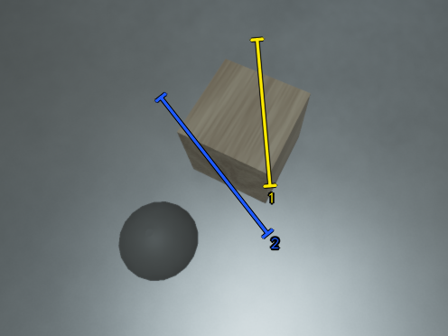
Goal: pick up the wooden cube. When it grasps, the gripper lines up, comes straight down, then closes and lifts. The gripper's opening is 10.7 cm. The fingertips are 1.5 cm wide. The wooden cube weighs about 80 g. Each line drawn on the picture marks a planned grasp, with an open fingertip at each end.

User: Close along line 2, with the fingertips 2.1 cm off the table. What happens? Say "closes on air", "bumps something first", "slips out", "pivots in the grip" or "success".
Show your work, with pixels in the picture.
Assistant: Open fingertips: (160, 97) and (267, 233)
Way in: clear.
The fingers overlap it by 3.0 cm from their tips.
Width at the pads: 5.5 cm
Once gripped, the pads press on it about 10° from head-on.
Weight: about 80 g
Center of mass: (246, 134), 2.5 cm horizontally from the middle of where it's gripped
The pads can hold that.
Answer: success
